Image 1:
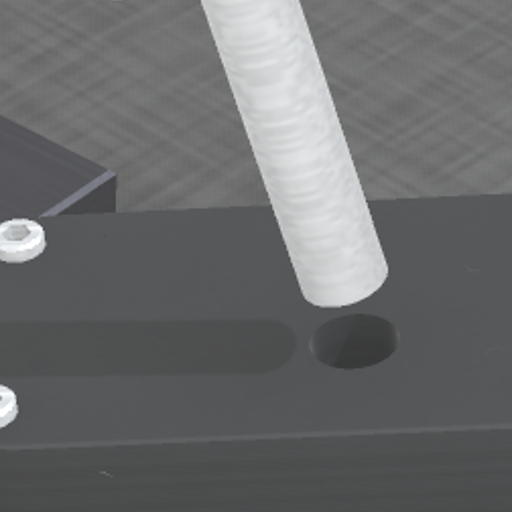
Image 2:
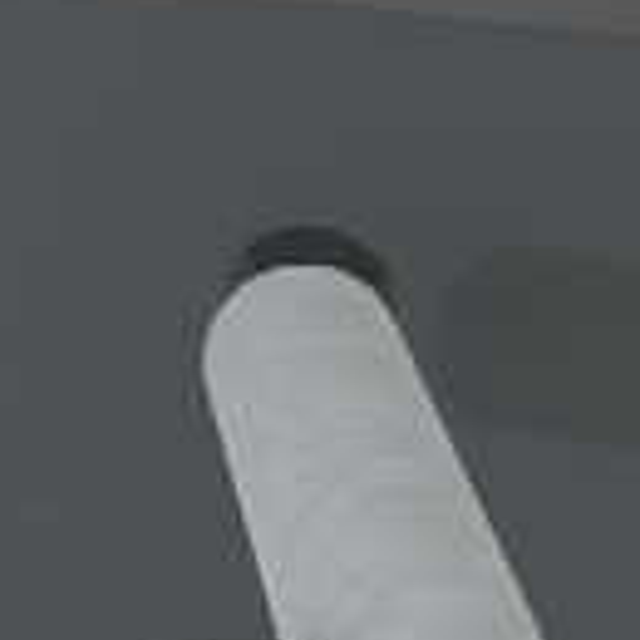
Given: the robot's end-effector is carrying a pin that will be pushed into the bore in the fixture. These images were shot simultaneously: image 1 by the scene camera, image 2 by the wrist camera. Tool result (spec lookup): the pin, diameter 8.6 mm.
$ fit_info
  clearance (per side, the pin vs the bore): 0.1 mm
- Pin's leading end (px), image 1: (344, 279)
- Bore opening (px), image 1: (354, 341)
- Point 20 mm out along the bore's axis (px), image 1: (335, 175)
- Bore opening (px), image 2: (307, 321)
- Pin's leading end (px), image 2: (302, 360)
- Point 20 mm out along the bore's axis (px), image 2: (281, 468)
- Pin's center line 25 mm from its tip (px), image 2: (386, 582)
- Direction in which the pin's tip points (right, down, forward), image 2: [-0.17, -0.45, 0.88]
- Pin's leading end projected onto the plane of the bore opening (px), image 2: (312, 306)
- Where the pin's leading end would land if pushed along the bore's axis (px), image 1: (352, 345)

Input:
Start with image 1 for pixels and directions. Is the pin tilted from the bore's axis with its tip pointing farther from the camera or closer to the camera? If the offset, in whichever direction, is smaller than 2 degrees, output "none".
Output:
none

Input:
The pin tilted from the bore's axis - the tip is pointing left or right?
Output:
Right

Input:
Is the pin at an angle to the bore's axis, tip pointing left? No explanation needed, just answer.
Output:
No

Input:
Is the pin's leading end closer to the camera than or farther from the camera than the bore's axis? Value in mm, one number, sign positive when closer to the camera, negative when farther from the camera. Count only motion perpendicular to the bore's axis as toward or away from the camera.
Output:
1

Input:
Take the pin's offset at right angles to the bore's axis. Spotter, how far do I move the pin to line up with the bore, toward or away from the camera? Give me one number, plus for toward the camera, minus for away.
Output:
-1 mm

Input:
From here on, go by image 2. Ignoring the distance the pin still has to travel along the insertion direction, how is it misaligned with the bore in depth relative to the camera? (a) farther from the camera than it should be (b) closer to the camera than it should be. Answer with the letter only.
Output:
b

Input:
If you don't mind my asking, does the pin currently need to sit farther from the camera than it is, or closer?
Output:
farther
